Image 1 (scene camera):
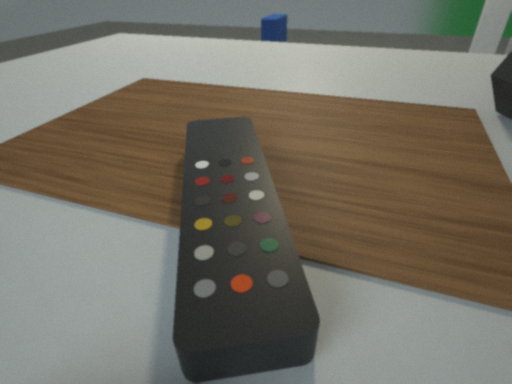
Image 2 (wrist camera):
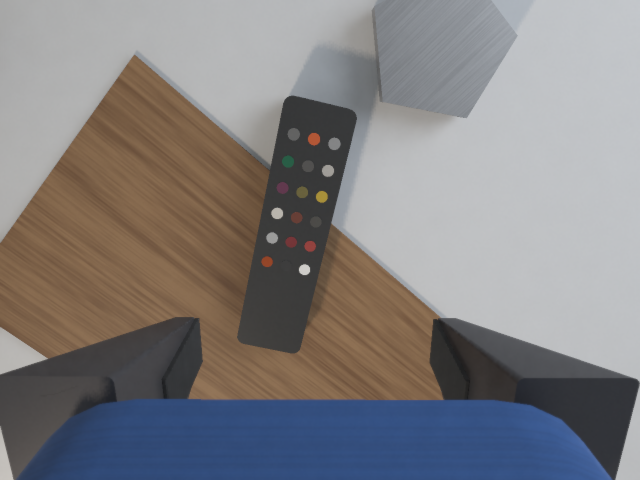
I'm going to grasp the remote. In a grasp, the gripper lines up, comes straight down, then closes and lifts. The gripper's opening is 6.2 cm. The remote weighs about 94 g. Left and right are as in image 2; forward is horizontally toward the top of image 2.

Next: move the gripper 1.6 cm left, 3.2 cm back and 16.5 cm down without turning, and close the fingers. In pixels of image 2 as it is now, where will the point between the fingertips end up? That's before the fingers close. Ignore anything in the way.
(292, 252)

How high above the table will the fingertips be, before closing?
1.1 cm

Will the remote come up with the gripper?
Yes

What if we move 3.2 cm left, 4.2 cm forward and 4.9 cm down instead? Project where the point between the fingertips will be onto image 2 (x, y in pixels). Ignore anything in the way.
(223, 159)

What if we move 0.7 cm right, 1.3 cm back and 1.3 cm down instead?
(338, 356)

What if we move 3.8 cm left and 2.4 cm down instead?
(196, 301)

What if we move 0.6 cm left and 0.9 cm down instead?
(295, 324)
